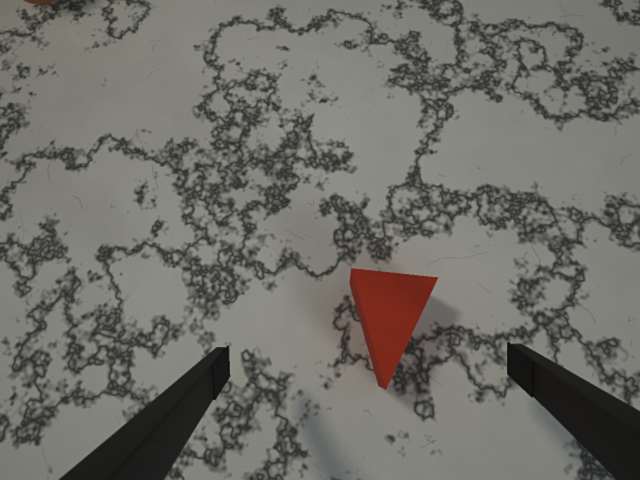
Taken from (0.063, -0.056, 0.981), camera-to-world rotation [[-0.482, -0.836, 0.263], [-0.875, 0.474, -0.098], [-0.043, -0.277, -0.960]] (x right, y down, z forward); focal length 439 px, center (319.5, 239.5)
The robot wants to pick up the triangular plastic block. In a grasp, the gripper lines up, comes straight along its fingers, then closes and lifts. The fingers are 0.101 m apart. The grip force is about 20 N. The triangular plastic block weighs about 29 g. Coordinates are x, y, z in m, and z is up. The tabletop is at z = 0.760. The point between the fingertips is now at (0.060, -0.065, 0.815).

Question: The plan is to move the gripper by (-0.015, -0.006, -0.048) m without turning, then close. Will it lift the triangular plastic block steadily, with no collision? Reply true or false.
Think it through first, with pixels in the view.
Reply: Open fingertips: (279, 385) and (499, 383)
Their height above the table: 0.007 m
Way in: clear.
The fingers overlap it by 0.018 m from their tips.
Width at the pads: 0.004 m
Once gripped, the pads press on it about 20° from head-on.
Weight: about 29 g
Center of mass: (387, 314)
The pads can hold that.
Answer: true

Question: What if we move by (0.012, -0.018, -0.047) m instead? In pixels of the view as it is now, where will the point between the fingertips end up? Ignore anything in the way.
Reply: (379, 319)

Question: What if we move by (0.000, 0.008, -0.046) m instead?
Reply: (346, 369)

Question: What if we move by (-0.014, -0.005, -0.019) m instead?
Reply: (392, 384)

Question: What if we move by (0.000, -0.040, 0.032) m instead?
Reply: (486, 292)

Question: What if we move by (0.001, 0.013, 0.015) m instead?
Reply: (332, 375)

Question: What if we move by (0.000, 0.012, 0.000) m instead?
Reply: (339, 376)

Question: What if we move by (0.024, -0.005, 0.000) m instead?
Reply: (345, 296)
